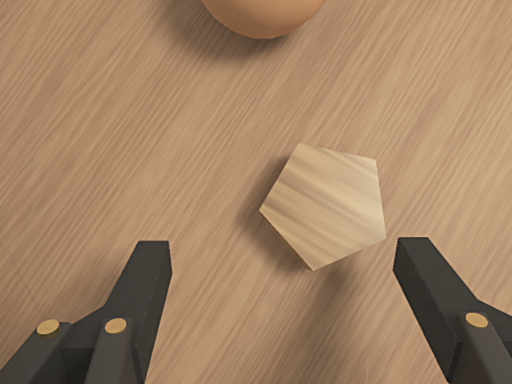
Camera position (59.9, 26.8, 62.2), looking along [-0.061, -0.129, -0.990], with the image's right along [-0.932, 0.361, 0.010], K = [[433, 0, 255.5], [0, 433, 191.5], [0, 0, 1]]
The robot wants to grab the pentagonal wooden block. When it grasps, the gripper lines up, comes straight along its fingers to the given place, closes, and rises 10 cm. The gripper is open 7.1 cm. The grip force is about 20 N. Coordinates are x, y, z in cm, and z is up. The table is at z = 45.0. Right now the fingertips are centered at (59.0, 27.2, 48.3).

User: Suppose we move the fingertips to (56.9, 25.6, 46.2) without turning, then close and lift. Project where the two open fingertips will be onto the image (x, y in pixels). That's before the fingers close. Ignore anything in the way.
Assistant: (218, 196) and (409, 194)

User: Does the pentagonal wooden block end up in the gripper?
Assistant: Yes

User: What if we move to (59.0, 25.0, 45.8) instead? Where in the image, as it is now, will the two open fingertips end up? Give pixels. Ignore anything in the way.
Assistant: (163, 204) and (350, 201)

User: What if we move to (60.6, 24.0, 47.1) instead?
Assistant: (104, 187) and (306, 184)
